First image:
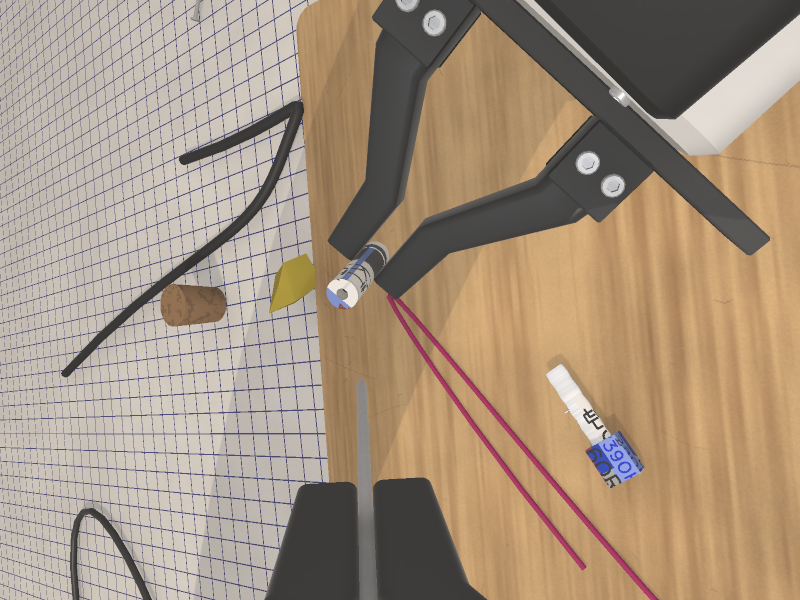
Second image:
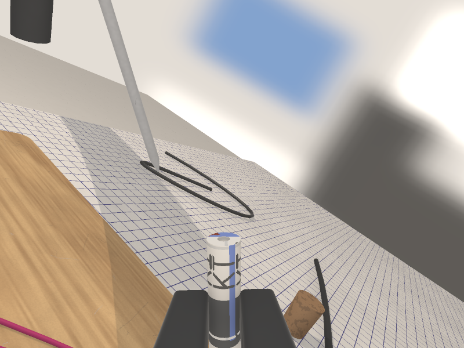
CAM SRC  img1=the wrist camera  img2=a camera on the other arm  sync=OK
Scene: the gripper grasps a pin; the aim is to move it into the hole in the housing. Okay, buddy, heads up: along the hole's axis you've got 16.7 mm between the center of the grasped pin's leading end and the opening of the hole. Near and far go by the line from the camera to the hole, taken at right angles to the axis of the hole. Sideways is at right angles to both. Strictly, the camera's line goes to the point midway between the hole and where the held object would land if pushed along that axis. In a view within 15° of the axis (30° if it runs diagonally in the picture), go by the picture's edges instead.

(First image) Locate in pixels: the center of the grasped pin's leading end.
(361, 378)
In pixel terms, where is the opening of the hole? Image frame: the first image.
(342, 294)
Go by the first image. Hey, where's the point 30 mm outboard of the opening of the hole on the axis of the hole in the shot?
(295, 349)
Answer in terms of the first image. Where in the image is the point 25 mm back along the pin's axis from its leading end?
(363, 431)
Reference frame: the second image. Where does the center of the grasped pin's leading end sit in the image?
(158, 171)
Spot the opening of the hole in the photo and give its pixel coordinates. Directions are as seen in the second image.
(223, 238)
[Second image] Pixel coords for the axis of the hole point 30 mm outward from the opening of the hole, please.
(222, 119)
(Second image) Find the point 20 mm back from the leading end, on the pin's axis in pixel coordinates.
(134, 95)
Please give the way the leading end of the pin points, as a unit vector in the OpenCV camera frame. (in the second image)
[0.16, 0.85, 0.49]
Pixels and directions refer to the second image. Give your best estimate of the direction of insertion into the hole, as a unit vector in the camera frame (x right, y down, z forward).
[0.00, 0.98, 0.21]
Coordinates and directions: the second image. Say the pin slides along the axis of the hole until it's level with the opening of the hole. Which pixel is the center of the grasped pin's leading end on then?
(161, 232)
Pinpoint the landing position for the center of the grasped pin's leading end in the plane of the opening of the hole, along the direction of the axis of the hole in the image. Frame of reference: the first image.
(380, 345)
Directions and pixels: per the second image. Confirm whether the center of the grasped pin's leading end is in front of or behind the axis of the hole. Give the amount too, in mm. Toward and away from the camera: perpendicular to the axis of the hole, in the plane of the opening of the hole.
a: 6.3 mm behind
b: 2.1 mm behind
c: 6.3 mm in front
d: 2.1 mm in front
a
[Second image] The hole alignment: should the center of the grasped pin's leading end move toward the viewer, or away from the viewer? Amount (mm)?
6.3 mm toward
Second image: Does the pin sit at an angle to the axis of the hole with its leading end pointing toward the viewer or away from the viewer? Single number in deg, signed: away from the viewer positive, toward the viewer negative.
17
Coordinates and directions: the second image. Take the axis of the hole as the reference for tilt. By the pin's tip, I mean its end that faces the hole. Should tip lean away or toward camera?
toward
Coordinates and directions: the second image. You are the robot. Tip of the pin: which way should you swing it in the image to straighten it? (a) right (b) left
b
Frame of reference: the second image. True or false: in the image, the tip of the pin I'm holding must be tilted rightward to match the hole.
False
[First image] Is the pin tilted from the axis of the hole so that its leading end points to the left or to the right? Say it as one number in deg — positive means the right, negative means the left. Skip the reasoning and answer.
-11
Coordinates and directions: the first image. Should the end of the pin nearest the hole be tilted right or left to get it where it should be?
right
